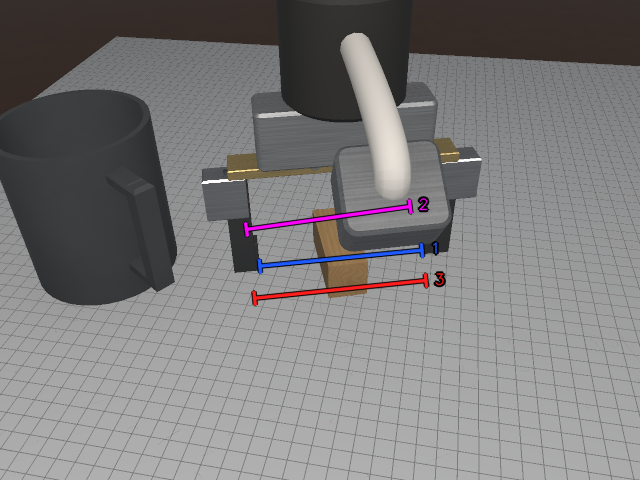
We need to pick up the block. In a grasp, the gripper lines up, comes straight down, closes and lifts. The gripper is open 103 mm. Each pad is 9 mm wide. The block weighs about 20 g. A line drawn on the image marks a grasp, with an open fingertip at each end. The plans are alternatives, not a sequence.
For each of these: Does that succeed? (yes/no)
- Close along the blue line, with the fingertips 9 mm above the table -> yes
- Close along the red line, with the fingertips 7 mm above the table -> yes
